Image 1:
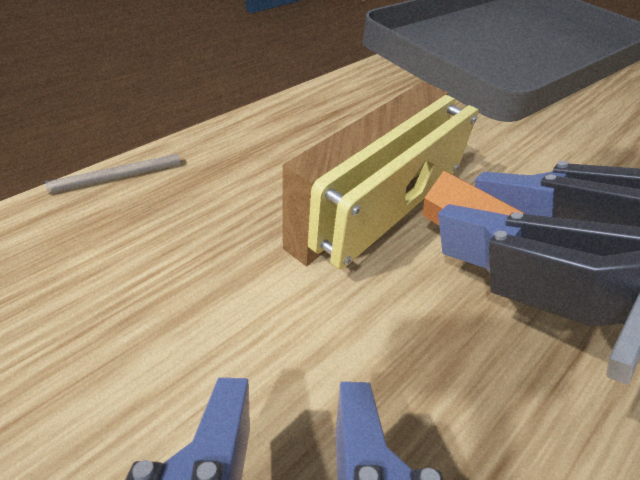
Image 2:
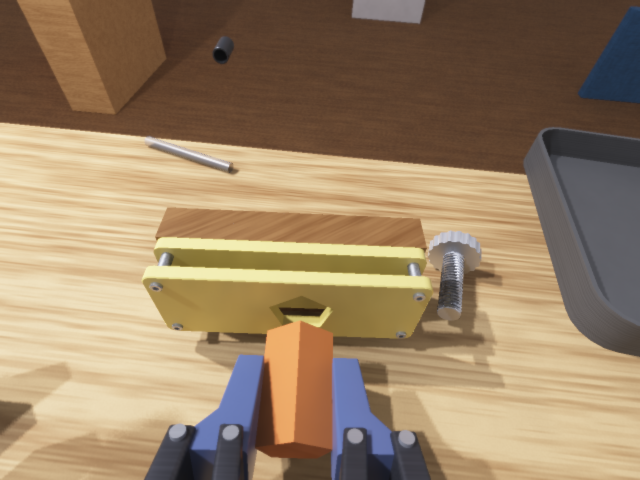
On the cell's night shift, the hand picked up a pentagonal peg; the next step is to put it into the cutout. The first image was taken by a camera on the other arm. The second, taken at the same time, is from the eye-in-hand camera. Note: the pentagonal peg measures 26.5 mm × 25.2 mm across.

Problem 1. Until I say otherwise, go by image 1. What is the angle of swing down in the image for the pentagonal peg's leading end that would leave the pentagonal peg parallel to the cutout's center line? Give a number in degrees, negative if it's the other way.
0
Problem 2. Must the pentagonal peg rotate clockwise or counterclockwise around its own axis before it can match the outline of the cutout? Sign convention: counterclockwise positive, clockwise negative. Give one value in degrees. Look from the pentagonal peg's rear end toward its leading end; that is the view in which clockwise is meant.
0
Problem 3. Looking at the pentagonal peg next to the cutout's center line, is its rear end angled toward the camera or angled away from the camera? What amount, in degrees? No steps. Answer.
0 degrees
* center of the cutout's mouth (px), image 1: x=418, y=182
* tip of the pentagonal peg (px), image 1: x=436, y=192
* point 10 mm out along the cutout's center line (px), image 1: x=435, y=191
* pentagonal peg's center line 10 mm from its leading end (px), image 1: x=453, y=201
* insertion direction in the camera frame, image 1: [-0.74, -0.52, 0.42]
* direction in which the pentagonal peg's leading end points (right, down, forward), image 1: [-0.74, -0.52, 0.42]
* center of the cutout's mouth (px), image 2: x=301, y=313
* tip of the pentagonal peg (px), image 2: x=300, y=336
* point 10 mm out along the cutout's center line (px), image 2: x=300, y=335
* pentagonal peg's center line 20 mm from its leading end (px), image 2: x=297, y=385
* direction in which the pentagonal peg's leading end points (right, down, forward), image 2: [0.01, -0.75, 0.66]
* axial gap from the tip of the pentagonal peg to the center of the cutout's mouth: 10.8 mm
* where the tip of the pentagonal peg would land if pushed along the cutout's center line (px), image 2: x=301, y=313
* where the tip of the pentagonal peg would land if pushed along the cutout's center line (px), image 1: x=418, y=182
